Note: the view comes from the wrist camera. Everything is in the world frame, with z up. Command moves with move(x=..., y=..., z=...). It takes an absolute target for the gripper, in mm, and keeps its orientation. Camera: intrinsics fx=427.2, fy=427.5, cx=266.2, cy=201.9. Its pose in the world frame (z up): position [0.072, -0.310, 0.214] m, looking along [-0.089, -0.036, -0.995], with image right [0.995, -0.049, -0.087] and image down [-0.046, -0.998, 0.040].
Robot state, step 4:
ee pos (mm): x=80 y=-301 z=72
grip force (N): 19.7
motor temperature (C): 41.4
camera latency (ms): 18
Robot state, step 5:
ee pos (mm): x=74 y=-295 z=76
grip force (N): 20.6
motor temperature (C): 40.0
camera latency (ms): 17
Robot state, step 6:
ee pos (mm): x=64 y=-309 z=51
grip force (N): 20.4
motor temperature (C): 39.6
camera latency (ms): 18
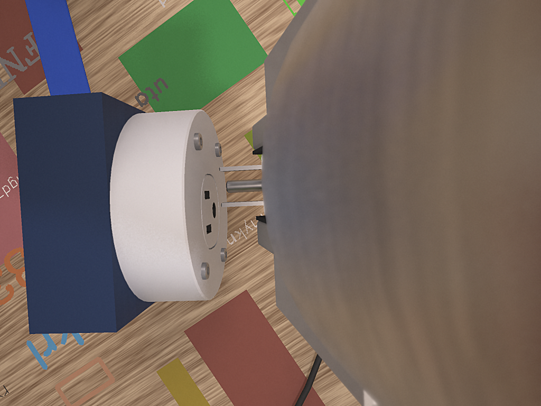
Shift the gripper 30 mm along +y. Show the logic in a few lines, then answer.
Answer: Now at x=64 y=-309 z=51
Move by x=0 y=30 z=0
x: 64 + 0 = 64
y: -309 + 30 = -279
z: 51 + 0 = 51
So: move(x=64, y=-279, z=51)

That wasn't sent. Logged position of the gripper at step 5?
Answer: x=74 y=-295 z=76

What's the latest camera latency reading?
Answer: 18 ms
